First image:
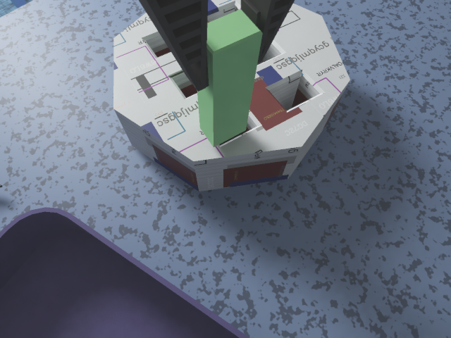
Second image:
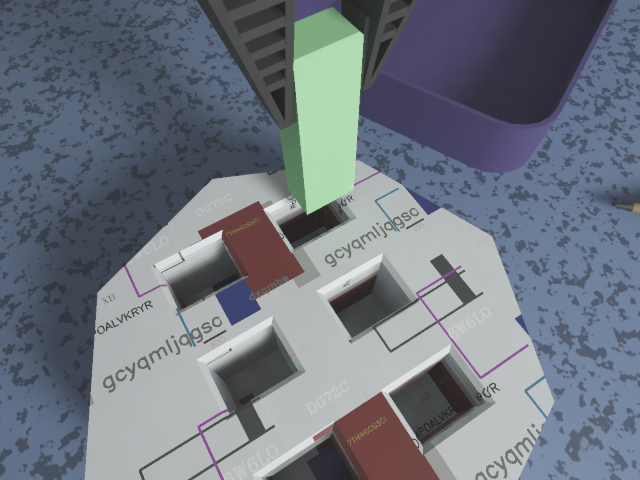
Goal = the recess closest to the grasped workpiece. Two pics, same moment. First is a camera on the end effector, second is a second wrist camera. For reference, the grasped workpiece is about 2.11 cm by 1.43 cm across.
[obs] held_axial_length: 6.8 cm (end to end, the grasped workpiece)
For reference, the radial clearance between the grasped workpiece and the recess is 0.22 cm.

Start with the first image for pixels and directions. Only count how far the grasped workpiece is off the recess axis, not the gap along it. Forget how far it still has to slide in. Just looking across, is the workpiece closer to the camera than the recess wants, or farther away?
closer
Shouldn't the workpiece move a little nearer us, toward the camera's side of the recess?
No
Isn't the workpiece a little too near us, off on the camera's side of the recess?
Yes
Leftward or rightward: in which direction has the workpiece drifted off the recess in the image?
Leftward
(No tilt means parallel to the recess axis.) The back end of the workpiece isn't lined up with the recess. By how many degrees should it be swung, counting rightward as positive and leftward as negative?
-2°
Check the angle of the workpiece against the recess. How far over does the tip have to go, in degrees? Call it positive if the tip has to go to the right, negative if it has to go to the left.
+2°
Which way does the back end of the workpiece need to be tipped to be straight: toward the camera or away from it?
The back end needs to be tipped away from the camera.
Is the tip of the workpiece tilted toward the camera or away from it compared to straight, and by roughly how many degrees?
Away from the camera, 3°
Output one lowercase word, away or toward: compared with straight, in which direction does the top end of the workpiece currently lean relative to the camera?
toward
